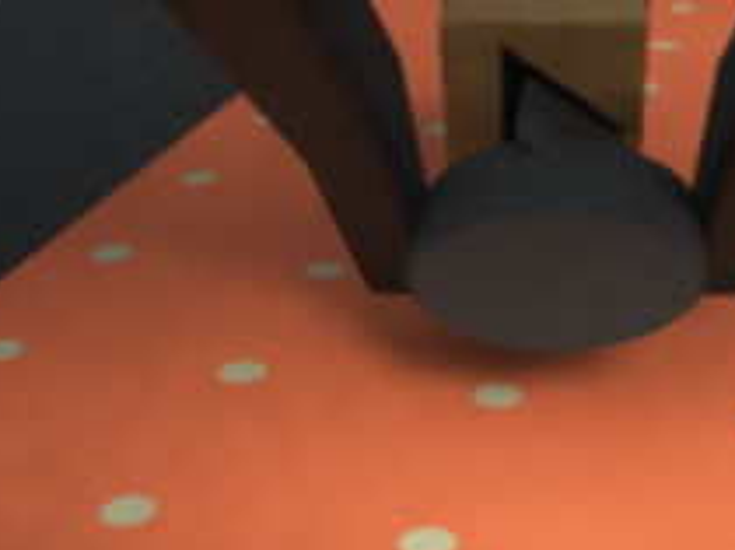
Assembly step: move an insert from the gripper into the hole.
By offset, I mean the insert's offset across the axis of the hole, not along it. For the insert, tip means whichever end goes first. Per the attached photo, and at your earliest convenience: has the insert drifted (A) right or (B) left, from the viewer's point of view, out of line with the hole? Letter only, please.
A

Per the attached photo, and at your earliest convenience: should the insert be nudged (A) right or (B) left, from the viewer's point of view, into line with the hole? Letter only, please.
B

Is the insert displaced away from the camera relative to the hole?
Yes

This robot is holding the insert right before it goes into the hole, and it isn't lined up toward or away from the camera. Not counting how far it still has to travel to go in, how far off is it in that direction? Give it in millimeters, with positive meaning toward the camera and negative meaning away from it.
-1.8 mm
